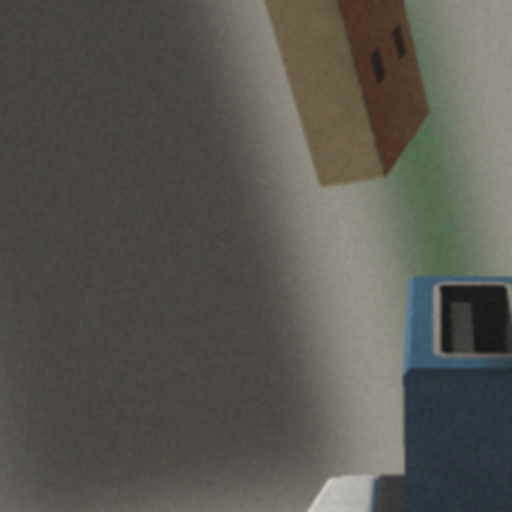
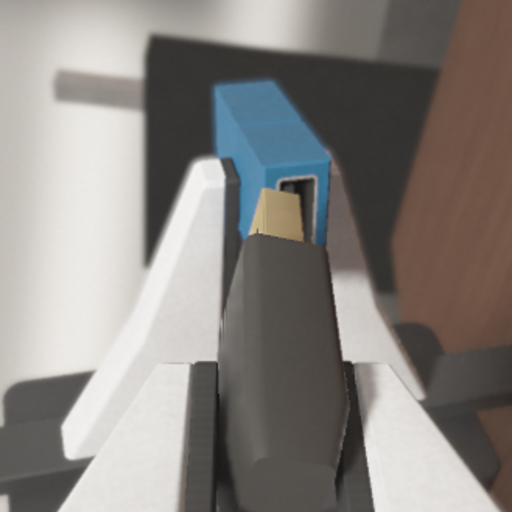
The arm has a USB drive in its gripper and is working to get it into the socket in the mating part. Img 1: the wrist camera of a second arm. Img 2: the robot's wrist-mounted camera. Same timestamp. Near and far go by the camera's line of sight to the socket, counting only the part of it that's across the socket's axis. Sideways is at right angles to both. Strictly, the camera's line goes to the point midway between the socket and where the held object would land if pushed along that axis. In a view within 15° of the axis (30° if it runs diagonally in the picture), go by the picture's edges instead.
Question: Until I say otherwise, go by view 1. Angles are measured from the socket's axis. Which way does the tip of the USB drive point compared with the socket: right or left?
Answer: Right
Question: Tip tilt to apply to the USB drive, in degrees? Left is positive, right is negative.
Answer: +13°
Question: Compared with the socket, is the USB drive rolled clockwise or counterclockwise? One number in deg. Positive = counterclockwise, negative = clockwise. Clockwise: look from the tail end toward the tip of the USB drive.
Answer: -13
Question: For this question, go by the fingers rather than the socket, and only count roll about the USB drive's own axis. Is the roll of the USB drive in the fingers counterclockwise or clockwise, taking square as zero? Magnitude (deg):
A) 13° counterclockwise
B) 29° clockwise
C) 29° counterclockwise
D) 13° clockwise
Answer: D
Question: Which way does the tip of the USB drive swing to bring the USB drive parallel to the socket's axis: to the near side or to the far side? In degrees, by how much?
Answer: near side, 4°
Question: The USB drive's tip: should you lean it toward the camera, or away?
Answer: toward
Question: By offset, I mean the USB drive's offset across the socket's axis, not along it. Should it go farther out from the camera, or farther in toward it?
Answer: Farther in toward the camera, 4.4 mm.
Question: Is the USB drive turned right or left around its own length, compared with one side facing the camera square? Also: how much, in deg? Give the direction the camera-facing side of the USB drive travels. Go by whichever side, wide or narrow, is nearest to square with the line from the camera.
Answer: left, 20°
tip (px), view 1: (378, 150)
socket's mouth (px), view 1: (475, 317)
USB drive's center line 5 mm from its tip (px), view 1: (357, 72)
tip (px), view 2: (268, 233)
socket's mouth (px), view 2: (296, 221)
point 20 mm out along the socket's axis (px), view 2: (344, 303)
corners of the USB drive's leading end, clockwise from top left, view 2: (262, 186), (300, 194), (274, 276), (239, 270)
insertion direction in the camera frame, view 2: [-0.25, -0.59, 0.77]
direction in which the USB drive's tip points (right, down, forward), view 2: [-0.02, -0.65, 0.76]
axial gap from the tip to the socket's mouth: 9.7 mm
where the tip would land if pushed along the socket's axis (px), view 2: (249, 197)
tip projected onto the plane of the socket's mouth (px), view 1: (382, 294)
